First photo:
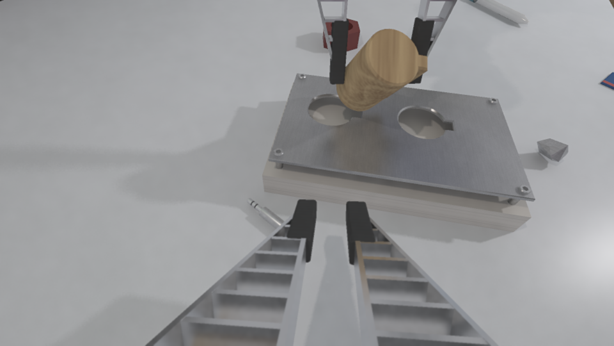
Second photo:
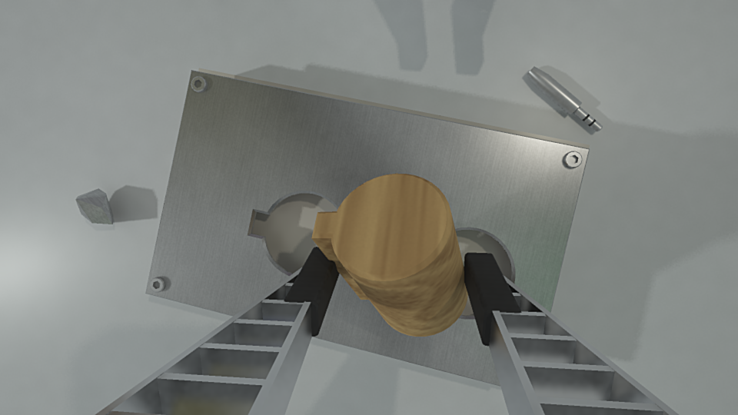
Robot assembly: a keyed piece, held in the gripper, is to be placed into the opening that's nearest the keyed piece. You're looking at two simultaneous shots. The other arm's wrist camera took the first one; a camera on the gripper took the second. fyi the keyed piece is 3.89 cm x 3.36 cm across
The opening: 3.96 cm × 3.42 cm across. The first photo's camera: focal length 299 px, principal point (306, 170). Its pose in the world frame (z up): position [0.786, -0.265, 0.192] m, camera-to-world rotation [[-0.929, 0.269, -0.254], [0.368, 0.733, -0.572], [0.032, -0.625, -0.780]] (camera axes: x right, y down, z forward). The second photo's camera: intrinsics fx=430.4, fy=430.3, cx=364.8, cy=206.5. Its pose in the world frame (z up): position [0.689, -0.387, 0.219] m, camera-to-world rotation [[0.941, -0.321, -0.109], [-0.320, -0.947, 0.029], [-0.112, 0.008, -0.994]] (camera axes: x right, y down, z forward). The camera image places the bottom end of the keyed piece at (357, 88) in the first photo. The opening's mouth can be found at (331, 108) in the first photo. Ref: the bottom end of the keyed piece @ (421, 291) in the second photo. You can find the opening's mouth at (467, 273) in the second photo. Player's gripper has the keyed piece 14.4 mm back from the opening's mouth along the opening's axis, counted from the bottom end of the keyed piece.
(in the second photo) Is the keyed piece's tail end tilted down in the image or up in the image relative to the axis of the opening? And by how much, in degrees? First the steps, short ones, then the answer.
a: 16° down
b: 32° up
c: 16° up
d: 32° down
Leading end at (421, 291)
50 mm back along its center line: (388, 222)
If it were straight, that would be at (424, 332)
The difference has a component of 103.6 px up in the image
At about 3.86 px/mm, that's 103.6 / 3.86 = 26.8 mm
Its tail end leans asin(26.8 / 50) = 32° that way, so its leading end points down in the image
=> b
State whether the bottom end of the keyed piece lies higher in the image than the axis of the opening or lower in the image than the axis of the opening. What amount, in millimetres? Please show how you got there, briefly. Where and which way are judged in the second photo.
Leading end at (421, 291), opening at (467, 273)
Gap along the axis ≈ 14.4 mm
Pushed straight in, it lands at (420, 284)
Its miss has a component of 11.6 px down in the image
Scale that way ≈ 2.54 px/mm
Offset = 11.6 / 2.54 = 4.6 mm
=> Lower, 4.6 mm
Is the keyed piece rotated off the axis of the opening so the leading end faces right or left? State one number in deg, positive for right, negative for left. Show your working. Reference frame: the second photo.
Leading end at (421, 291)
50 mm back along its center line: (388, 222)
If it were straight, that would be at (424, 332)
The difference has a component of 36.7 px left
At about 3.89 px/mm, that's 36.7 / 3.89 = 9.4 mm
Its tail end leans asin(9.4 / 50) = 11° that way, so its leading end points right
=> 11
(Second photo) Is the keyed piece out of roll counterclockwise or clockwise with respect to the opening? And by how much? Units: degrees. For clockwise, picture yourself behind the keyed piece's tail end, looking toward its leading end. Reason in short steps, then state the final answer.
Across its leading end, its midline runs from (373, 290) to (472, 292)
Matched to the opening, that would run from (375, 281) to (471, 302)
So it's rolled about 11° counterclockwise
=> Counterclockwise, 11°
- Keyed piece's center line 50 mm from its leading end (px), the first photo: (393, 56)
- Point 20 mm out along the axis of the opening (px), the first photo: (333, 86)
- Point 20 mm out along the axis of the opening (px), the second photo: (475, 282)
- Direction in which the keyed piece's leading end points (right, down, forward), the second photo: [0.28, 0.53, 0.80]
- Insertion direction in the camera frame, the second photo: [0.11, -0.01, 0.99]
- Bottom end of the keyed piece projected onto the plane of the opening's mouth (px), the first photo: (354, 104)
